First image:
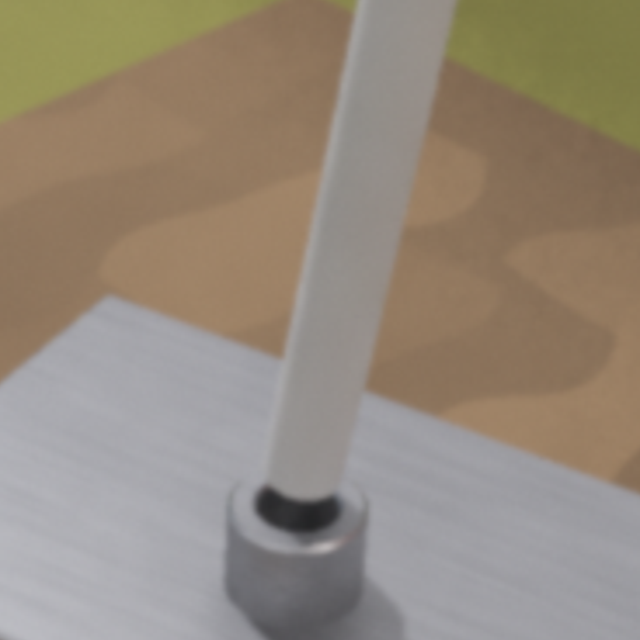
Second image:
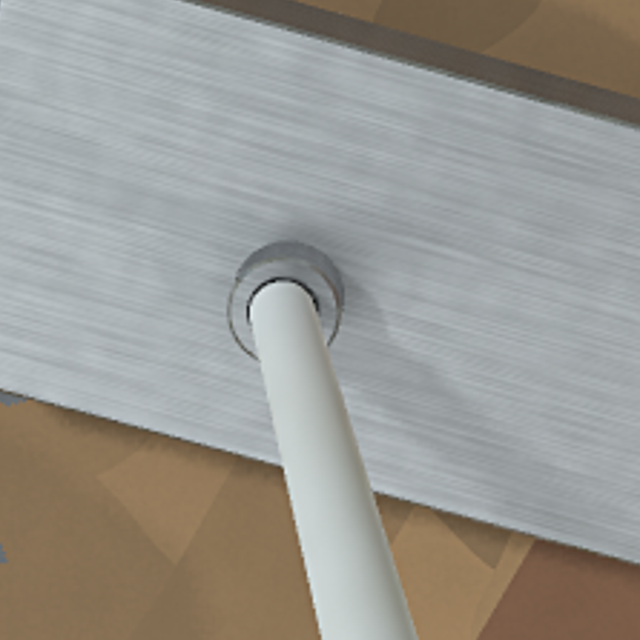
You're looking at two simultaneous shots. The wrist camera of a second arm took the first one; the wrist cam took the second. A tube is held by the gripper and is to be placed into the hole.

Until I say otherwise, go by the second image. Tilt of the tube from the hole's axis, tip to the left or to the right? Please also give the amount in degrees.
Left, 8 degrees
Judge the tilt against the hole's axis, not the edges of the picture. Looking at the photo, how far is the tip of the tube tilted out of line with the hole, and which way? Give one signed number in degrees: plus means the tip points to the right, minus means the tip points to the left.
-8°
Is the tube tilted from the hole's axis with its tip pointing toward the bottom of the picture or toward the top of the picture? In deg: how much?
Up, 5 degrees
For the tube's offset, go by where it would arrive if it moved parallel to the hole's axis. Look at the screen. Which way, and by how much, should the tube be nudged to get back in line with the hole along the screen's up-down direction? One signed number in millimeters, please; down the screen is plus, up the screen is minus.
+0.6 mm
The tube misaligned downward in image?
No
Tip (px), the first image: [302, 470]
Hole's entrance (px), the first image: [298, 504]
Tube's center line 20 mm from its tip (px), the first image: [344, 282]
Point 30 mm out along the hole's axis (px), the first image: [316, 186]
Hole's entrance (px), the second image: [283, 312]
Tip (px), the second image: [282, 312]
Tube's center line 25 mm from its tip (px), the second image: [304, 394]
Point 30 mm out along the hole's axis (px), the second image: [263, 385]
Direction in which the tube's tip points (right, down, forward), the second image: [-0.14, -0.28, 0.95]
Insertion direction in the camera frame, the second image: [0.00, -0.20, 0.98]
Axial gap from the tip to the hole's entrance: 2.9 mm
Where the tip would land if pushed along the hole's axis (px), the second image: [284, 306]
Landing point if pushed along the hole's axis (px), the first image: [300, 499]
